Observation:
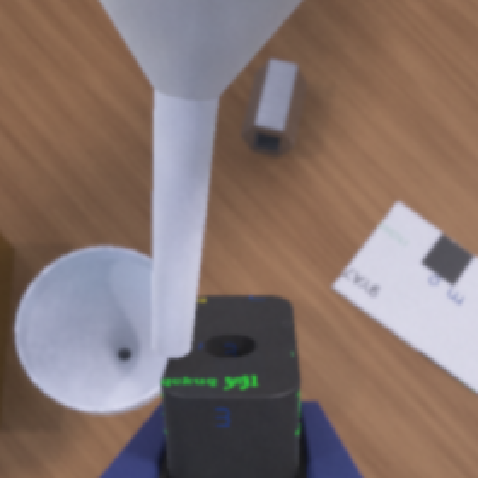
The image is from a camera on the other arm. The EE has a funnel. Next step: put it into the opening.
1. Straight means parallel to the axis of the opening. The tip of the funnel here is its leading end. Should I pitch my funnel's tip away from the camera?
No.

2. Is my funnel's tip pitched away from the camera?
Yes.

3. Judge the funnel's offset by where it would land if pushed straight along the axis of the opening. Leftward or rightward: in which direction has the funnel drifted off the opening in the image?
Leftward

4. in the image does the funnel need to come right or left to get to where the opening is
right

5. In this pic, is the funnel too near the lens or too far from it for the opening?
Too near

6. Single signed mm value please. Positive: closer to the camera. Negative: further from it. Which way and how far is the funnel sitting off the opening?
6.1

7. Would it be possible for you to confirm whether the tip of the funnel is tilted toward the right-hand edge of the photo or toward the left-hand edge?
It is tilted toward the left-hand edge.

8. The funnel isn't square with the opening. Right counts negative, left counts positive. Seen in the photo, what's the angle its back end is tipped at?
-7°

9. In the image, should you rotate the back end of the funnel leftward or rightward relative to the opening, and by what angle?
Leftward, 7°
